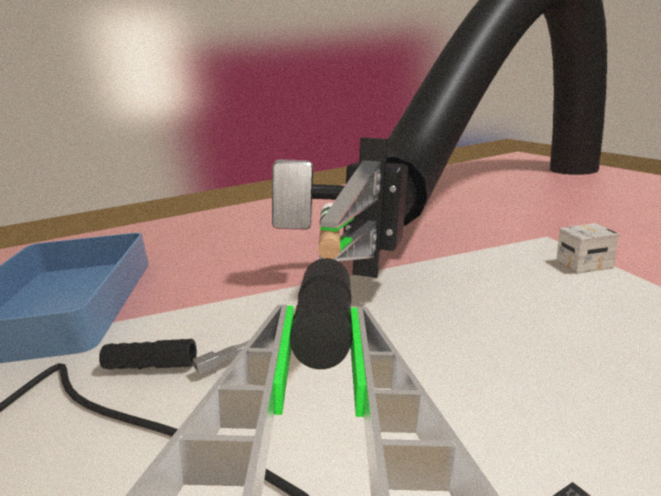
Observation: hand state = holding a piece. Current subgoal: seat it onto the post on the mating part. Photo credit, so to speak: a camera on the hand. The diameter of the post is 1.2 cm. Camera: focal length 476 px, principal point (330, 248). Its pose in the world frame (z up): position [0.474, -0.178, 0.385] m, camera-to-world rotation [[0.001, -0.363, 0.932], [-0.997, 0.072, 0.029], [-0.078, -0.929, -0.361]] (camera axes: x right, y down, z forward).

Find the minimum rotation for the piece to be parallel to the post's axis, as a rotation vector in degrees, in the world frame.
[0, -5, 0]
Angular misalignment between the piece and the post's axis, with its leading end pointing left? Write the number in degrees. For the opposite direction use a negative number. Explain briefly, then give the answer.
Leading end at (326, 280)
50 mm back along its center line: (322, 326)
If it were straight, that would be at (324, 340)
The difference has a component of 2.6 px left
At about 3.33 px/mm, that's 2.6 / 3.33 = 0.8 mm
Its back end leans asin(0.8 / 50) = 1° that way, so its leading end points right
Final answer: -1
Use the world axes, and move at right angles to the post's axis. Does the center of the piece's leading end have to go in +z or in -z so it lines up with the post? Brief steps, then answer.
Move right ≈ 0.7 mm, along [-0.01, -0.99, -0.11]
Move away from the camera ≈ 6.8 mm, along [-0.07, 0.11, -0.99]
z: 0.7 × -0.11 + 6.8 × -0.99 = -6.8 mm
Final answer: -z
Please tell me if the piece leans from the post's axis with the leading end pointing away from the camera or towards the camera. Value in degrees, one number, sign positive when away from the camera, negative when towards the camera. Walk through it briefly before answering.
Leading end at (326, 280)
50 mm back along its center line: (322, 326)
If it were straight, that would be at (324, 340)
The difference has a component of 13.9 px towards the camera
At about 3.01 px/mm, that's 13.9 / 3.01 = 4.6 mm
Its back end leans asin(4.6 / 50) = 5° that way, so its leading end points away from the camera
Final answer: 5
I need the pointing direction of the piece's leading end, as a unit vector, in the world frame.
[0.99, -0.01, -0.17]
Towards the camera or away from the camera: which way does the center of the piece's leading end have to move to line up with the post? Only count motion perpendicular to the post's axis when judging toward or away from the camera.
Away
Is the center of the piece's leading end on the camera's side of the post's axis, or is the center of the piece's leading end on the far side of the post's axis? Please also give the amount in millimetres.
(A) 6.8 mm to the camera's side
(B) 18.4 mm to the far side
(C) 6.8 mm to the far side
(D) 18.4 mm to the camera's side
A
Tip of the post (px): (329, 249)
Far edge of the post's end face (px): (328, 259)
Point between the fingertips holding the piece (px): (321, 319)
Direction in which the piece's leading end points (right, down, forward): [0.02, -0.20, 0.98]
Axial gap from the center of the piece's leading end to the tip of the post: 65.4 mm
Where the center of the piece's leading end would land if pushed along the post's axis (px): (328, 236)
